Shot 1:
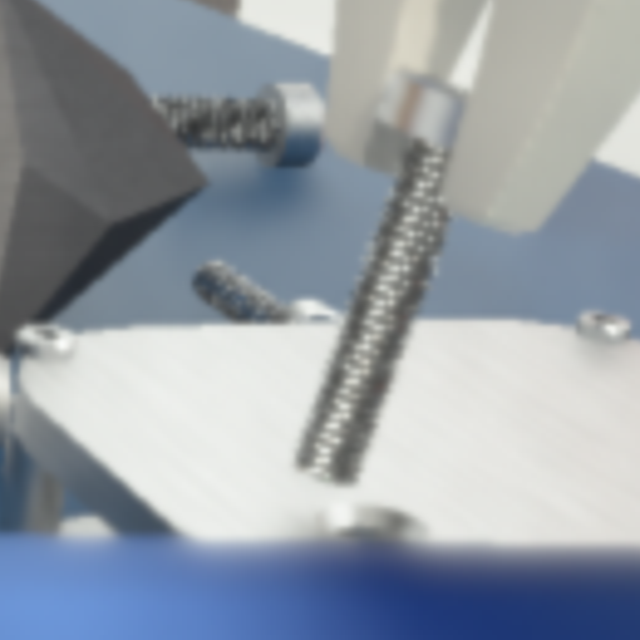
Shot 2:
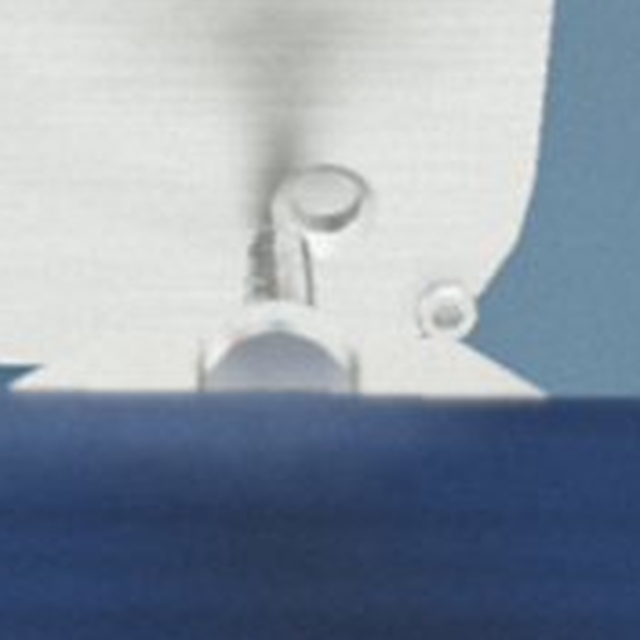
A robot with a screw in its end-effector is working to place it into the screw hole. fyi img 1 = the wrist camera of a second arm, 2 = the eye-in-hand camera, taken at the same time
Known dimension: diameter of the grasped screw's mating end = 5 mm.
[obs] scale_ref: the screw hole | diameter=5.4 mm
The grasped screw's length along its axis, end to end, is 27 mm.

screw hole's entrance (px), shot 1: (373, 524)
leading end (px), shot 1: (322, 475)
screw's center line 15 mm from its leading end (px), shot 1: (400, 263)
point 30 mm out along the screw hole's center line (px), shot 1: (443, 73)
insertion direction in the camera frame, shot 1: [-0.12, 0.92, 0.37]
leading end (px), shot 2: (279, 256)
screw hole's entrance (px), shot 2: (325, 210)
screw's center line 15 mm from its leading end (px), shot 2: (278, 328)
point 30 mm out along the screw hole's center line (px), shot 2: (333, 470)
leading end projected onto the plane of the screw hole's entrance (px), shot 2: (280, 239)
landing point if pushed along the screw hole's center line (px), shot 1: (317, 508)

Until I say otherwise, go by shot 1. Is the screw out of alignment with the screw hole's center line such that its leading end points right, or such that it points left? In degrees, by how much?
12 degrees left

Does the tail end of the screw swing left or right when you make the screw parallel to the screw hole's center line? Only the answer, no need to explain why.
left

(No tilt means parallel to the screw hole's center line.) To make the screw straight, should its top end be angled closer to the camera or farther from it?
It should be angled closer to the camera.

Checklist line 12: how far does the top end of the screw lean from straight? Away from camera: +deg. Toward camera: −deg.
7°

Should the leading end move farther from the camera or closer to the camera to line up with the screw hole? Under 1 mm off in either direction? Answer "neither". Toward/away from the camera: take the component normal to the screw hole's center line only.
closer

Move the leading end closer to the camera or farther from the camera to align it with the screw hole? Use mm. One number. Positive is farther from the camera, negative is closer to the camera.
-1.5

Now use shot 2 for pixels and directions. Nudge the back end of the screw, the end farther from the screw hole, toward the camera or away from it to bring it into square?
Away from it

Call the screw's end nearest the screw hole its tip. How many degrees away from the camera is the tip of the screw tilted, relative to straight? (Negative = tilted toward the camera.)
14°
